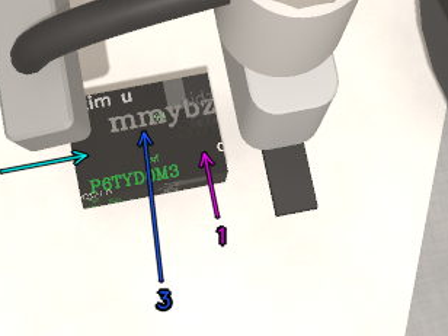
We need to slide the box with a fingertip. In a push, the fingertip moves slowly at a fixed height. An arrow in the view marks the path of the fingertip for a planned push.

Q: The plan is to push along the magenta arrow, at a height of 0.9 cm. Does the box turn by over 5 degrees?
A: Yes.
